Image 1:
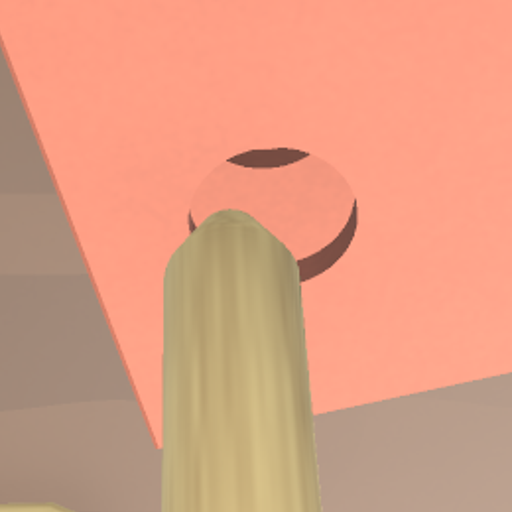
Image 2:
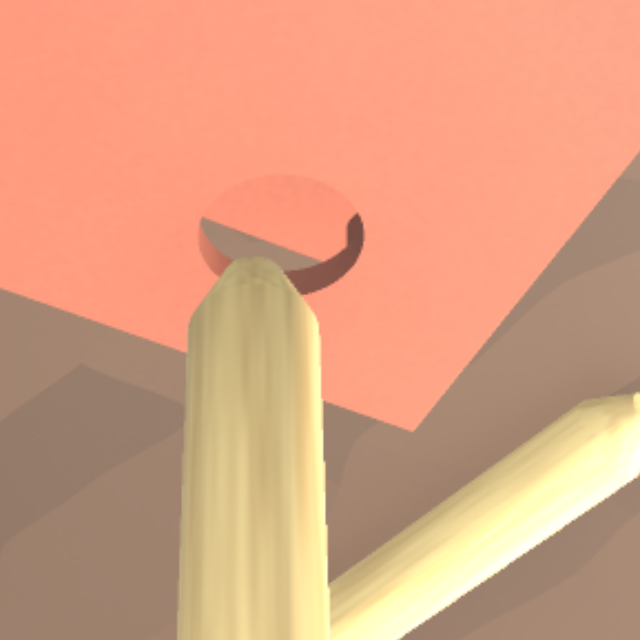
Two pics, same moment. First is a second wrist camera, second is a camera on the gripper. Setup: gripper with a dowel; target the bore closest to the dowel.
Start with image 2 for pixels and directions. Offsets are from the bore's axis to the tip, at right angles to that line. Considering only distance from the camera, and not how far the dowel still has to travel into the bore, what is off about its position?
It is too far from the camera

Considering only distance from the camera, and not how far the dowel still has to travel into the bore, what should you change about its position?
Move it closer to the camera

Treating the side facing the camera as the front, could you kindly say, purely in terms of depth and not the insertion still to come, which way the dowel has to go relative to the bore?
Toward the front

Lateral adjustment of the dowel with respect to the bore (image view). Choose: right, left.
Right

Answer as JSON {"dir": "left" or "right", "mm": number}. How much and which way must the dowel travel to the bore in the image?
{"dir": "right", "mm": 2.0}

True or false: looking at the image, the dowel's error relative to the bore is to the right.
False
